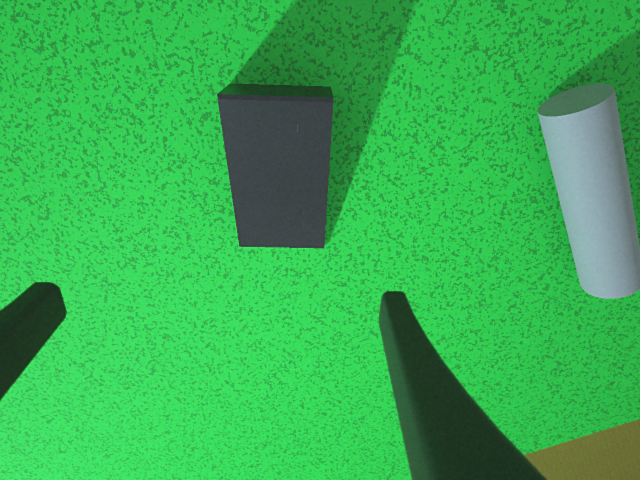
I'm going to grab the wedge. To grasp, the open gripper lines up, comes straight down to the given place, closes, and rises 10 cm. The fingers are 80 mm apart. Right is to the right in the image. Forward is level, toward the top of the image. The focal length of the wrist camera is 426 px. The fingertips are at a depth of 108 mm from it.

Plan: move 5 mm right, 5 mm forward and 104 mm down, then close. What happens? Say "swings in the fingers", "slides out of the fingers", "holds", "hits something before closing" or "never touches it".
never touches it
